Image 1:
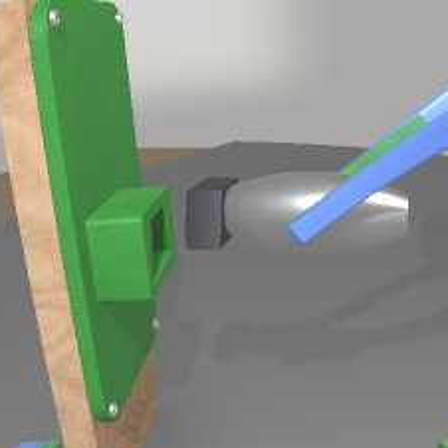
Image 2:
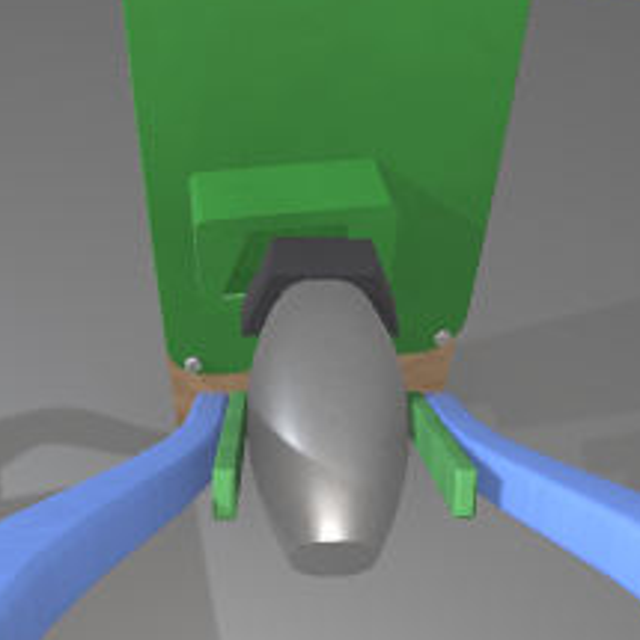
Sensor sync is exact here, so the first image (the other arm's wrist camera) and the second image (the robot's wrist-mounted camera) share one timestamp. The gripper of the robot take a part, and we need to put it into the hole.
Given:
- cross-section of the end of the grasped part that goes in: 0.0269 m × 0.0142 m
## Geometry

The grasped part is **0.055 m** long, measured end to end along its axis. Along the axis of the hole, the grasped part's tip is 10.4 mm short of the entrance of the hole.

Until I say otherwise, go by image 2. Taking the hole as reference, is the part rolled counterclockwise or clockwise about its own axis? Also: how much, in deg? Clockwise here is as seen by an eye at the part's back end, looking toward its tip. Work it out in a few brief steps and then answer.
Across its tip, its midline runs from x=248, y=267 to x=391, y=268
Matched to the hole, that would run from x=248, y=267 to x=391, y=268
So it's rolled about 0°
Answer: 0 degrees
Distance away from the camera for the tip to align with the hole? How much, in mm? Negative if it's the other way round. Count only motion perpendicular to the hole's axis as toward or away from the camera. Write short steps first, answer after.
Image 2: tip at x=320, y=267, hole at x=297, y=260
Image 1: tip at x=197, y=209, hole at x=161, y=239
Let g be the gap along the axis, d the offset away from image 2's camera, and s the offset to the right in image 2
s ≈ 3.6 mm
In image 2 it looks 2.0 mm out along the axis: 0.68 g + 0.73 d - 0.01 s = 2.0
In image 1 it looks 10.1 mm out along the axis: 0.98 g + 0.1 d + 0.19 s = 10.1
Solving: g = 10.3 mm, d = -6.8 mm
Answer: 6.8
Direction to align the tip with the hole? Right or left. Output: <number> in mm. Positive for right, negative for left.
-3.6
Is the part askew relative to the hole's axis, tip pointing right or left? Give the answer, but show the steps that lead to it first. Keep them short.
Tip at x=320, y=267
50 mm back along its center line: x=332, y=523
If it were straight, that would be at x=386, y=518
The difference has a component of 54.3 px left
At about 7.48 px/mm, that's 54.3 / 7.48 = 7.3 mm
Its back end leans asin(7.3 / 50) = 8° that way, so its tip points right
Answer: Right
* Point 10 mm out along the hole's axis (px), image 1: x=197, y=237
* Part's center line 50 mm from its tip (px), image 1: x=386, y=213
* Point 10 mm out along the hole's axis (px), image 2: x=306, y=298
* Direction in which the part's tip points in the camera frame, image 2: [0.00, -0.79, 0.62]
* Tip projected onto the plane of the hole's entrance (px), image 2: x=309, y=229
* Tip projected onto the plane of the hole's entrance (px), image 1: x=159, y=211
